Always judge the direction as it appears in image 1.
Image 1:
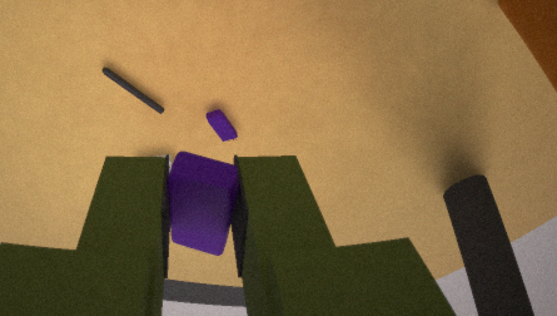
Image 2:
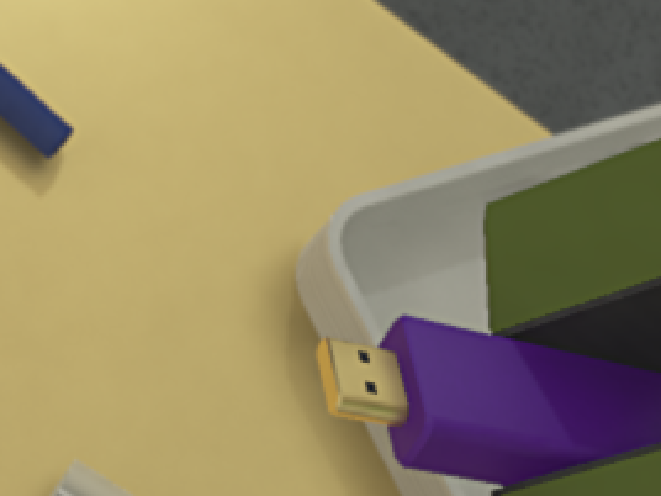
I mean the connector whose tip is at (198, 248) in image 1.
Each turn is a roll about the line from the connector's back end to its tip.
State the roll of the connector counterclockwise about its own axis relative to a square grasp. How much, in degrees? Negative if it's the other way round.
-19
